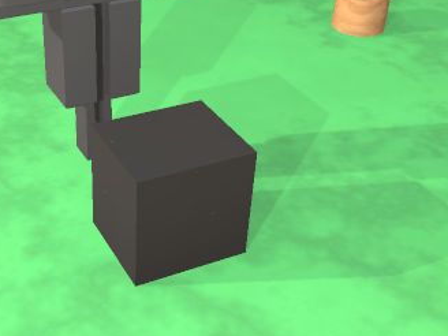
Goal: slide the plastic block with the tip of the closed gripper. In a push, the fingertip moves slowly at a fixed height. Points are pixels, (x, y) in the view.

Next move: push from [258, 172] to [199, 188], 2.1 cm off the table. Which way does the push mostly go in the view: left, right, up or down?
left

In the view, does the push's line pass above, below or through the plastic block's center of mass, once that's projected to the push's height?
Through it

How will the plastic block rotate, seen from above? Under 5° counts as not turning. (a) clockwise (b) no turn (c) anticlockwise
b
